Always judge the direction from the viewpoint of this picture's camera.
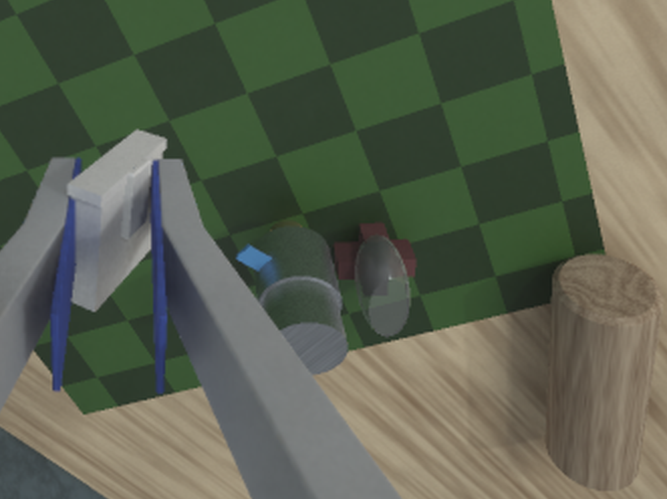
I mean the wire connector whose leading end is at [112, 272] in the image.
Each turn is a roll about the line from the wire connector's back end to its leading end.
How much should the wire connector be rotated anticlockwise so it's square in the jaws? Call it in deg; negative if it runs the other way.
28
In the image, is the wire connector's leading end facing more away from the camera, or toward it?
Away
